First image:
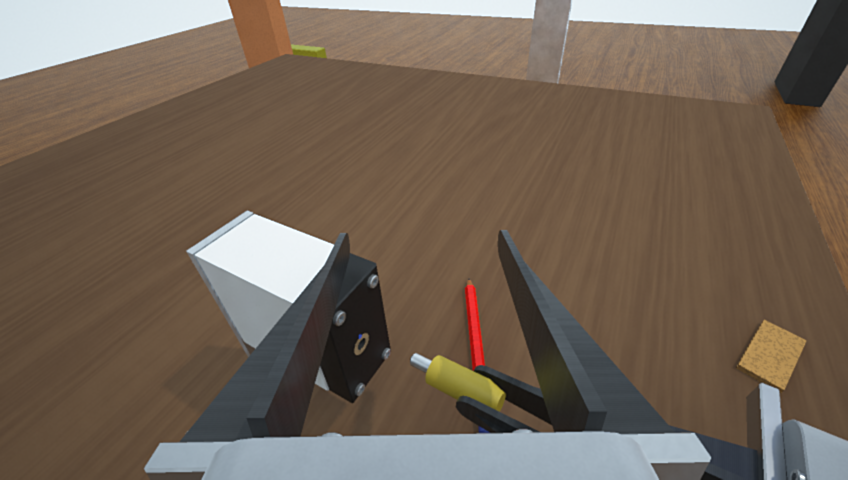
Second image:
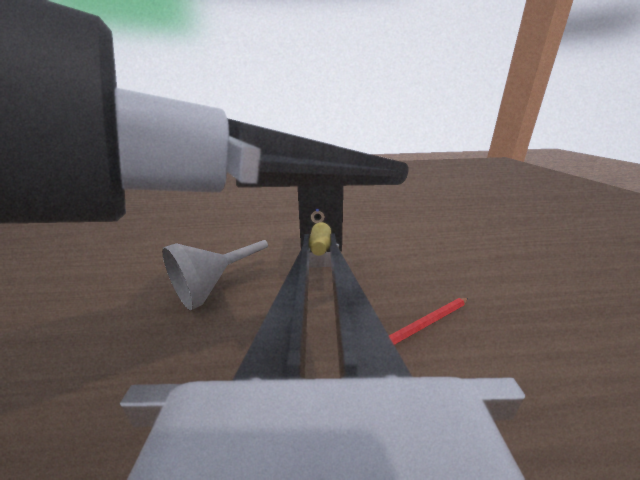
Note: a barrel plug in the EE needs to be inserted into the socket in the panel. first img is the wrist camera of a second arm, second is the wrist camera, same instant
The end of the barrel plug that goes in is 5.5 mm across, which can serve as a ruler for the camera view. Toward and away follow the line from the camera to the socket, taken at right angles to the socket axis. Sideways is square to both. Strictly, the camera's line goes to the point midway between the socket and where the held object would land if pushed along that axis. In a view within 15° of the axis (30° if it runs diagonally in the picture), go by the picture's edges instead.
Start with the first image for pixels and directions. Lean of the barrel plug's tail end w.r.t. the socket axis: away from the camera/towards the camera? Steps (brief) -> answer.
If it were straight, the barrel plug would be seen about 71° from end-on
It's seen about 63° from end-on
Its tail end leans 71 - 63 = 8° towards the camera, so its tip points away from the camera
Final answer: Towards
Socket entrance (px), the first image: (361, 344)
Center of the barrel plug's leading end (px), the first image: (412, 358)
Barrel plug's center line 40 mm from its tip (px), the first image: (499, 402)
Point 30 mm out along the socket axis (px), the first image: (419, 372)
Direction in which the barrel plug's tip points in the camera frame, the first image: [-0.81, -0.24, 0.53]
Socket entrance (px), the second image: (317, 217)
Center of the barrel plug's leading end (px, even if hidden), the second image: (322, 226)
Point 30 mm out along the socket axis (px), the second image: (318, 234)
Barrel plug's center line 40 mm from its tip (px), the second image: (318, 248)
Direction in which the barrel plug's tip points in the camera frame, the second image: [0.05, -0.34, 0.94]
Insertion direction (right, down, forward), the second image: [-0.03, -0.45, 0.89]
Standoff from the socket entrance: 25.4 mm
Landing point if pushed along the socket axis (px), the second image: (321, 212)
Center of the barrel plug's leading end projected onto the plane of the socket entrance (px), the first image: (364, 335)
